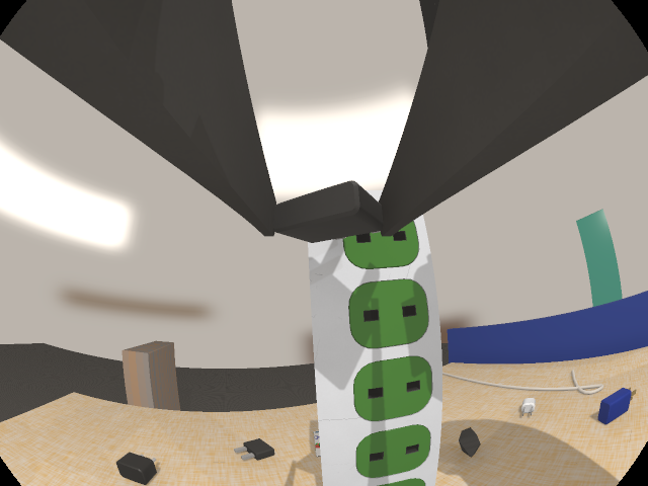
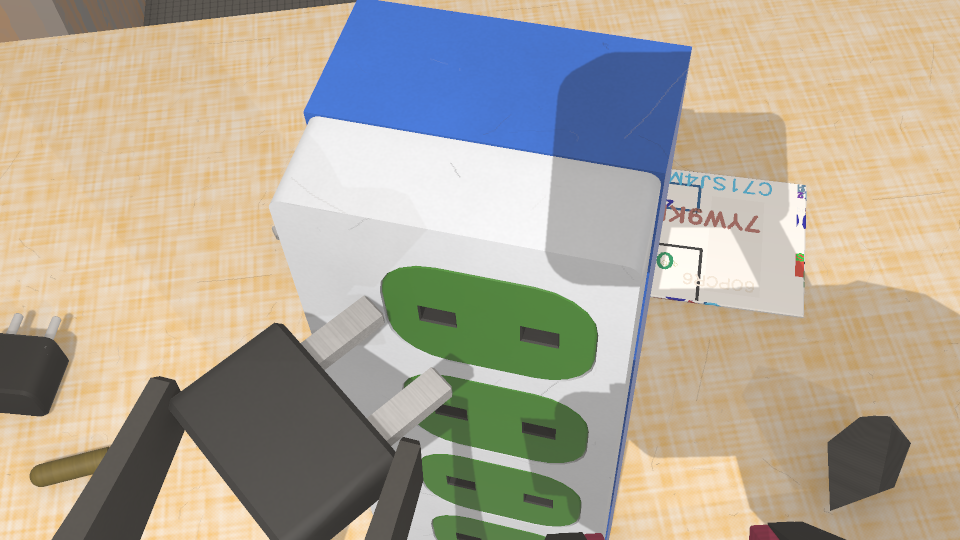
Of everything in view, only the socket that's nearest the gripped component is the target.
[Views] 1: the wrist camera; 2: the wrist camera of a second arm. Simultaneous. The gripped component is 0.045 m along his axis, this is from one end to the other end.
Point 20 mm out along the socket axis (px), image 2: (462, 411)
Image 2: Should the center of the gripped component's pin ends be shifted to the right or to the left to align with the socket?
Right
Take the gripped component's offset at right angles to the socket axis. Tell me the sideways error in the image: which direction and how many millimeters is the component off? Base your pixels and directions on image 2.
Left, 14 mm
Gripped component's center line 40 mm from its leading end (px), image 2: (249, 468)
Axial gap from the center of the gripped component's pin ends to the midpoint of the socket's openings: 8 mm
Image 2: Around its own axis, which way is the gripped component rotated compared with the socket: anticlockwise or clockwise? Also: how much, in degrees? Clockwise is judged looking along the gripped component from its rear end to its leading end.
Clockwise, 3.3 deg
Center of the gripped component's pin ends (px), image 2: (409, 343)
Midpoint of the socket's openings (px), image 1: (381, 236)
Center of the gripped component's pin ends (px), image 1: (359, 232)
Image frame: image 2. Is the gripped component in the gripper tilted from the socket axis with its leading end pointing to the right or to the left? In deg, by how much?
Right, 32.6 deg
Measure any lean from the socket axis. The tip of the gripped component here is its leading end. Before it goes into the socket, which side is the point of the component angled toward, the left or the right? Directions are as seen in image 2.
It's angled toward the right.
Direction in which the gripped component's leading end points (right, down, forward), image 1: [0.56, 0.16, 0.81]
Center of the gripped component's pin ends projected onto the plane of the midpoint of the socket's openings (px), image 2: (420, 311)
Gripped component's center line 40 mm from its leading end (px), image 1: (316, 211)
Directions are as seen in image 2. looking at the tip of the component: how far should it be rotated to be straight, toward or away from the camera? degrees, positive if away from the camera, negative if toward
+11.9°
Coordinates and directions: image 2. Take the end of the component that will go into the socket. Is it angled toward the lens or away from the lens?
Toward the lens
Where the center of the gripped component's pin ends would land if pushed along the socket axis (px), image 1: (356, 237)
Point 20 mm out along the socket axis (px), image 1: (391, 223)
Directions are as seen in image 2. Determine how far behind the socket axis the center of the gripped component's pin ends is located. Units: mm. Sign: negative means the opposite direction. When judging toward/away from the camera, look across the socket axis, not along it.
3
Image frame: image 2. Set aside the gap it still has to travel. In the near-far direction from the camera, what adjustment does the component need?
Move it nearer the camera.
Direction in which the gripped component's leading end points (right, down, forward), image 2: [0.75, -0.58, 0.30]
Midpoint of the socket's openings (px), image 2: (487, 327)
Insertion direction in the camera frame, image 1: [0.00, 0.29, 0.96]
